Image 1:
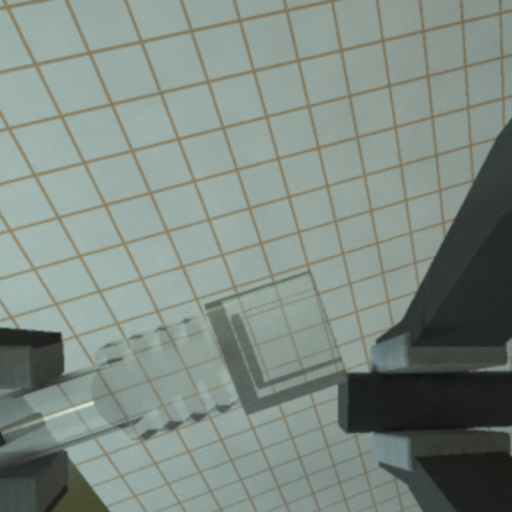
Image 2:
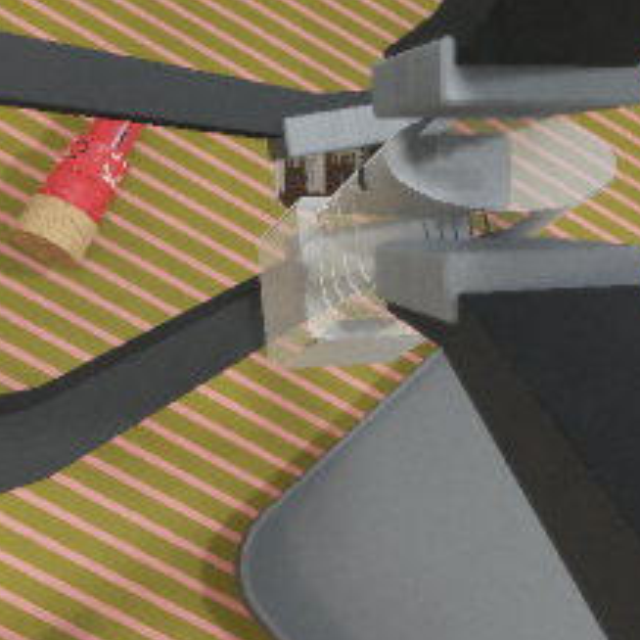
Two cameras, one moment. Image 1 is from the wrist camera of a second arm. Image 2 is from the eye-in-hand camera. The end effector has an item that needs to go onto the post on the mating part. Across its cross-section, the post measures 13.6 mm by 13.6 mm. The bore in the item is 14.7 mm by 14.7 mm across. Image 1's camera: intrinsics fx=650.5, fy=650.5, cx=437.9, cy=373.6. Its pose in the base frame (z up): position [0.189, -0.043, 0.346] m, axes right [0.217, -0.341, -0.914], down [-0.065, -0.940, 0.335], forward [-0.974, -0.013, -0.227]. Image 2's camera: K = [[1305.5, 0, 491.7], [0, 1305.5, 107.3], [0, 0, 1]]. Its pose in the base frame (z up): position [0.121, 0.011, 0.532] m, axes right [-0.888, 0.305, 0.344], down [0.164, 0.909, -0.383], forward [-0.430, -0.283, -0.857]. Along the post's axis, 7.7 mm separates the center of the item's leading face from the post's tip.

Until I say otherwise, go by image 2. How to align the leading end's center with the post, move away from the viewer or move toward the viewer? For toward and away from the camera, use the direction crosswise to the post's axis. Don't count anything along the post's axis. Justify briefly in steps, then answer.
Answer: Image 2: leading end at (326, 300), post at (473, 172)
Image 1: leading end at (329, 323), post at (342, 402)
Let g be the gap along the axis, d the offset away from image 2's camera, and s the offset downward in image 2
s ≈ 23.9 mm
In image 2 it looks -24.1 mm out along the axis: 0.31 g + 0.94 d - 0.16 s = -24.1
In image 1 it looks 2.2 mm out along the axis: 0.98 g + 0.17 d - 0.05 s = 2.2
Solving: g = 7.6 mm, d = -24.1 mm
Final answer: away
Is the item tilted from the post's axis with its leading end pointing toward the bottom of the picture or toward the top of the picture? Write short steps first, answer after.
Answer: Leading end at (326, 300)
50 mm back along its center line: (459, 196)
If it were straight, that would be at (410, 333)
The difference has a component of 141.4 px toward the top of the picture
At about 8.03 px/mm, that's 141.4 / 8.03 = 17.6 mm
Its rear end leans asin(17.6 / 50) = 21° that way, so its leading end points toward the bottom of the picture
Final answer: down
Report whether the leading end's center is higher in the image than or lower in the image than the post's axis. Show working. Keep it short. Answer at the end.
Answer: Leading end at (326, 300), post at (473, 172)
Gap along the axis ≈ 7.7 mm
Pushed straight on, it lands at (316, 296)
Its miss has a component of 142.8 px toward the bottom of the picture
Scale that way ≈ 5.97 px/mm
Offset = 142.8 / 5.97 = 23.9 mm
Final answer: lower
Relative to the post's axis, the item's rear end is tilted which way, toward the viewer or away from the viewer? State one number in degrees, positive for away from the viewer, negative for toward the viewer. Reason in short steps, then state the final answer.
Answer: Leading end at (326, 300)
50 mm back along its center line: (459, 196)
If it were straight, that would be at (410, 333)
The difference has a component of 38.2 px away from the viewer
At about 7.62 px/mm, that's 38.2 / 7.62 = 5.0 mm
Its rear end leans asin(5.0 / 50) = 6° that way, so its leading end points toward the viewer
Final answer: 6
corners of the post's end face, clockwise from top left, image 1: (337, 371), (347, 377), (347, 435), (337, 425)
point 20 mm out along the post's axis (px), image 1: (257, 404)
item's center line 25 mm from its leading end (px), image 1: (204, 364)
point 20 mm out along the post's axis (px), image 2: (513, 171)
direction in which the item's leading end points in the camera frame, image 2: [-0.44, 0.38, 0.81]
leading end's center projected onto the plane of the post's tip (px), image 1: (368, 323)
